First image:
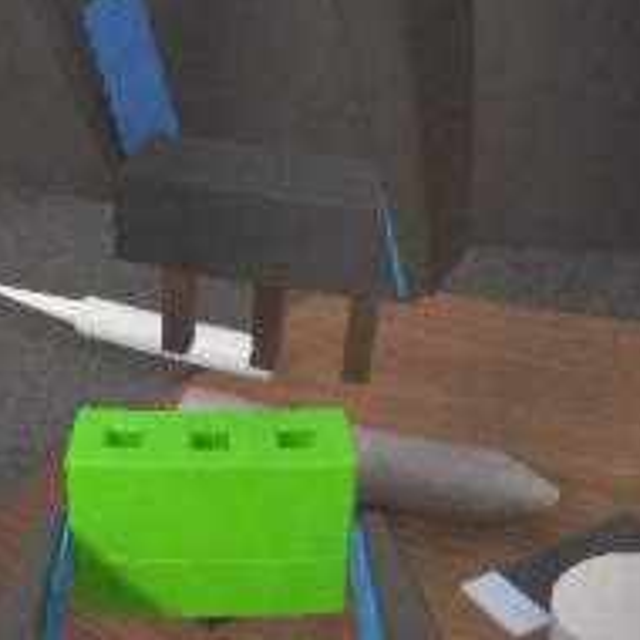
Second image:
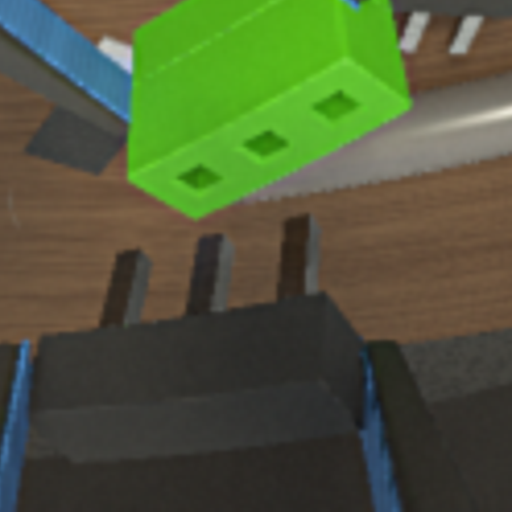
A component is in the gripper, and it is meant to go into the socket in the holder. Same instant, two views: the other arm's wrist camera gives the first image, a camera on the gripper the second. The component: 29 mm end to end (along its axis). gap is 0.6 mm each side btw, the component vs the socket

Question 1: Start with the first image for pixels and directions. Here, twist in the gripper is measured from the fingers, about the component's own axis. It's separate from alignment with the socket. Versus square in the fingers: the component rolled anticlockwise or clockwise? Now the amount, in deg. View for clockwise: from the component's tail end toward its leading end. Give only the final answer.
25.7 degrees anticlockwise
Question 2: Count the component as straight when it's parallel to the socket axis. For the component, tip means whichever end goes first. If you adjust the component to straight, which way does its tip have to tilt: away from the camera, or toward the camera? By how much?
Toward the camera, 9.2 degrees
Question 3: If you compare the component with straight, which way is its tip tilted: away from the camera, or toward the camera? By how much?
Away from the camera, 9.2 degrees
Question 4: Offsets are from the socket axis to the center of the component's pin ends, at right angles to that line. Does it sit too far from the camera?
No.
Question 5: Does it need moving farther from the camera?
Yes.
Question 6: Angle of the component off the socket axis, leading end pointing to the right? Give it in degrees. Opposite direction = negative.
-2.3
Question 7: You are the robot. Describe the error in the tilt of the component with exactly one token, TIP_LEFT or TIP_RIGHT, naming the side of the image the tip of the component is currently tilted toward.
TIP_LEFT
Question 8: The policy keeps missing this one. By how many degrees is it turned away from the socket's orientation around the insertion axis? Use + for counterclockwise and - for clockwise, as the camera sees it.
-15.4°
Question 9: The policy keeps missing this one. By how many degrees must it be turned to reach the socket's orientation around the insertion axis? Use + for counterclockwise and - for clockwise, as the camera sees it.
15.4°
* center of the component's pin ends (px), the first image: (265, 362)
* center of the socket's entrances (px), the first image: (212, 437)
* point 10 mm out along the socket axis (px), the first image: (212, 379)
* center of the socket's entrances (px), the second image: (265, 148)
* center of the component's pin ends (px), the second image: (216, 242)
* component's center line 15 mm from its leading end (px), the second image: (202, 332)
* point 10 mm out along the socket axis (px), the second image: (269, 205)
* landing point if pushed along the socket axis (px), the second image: (214, 160)
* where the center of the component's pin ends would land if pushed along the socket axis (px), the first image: (263, 446)
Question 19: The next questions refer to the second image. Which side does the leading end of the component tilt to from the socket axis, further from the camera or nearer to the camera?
further
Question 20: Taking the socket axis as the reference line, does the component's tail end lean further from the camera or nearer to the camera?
nearer
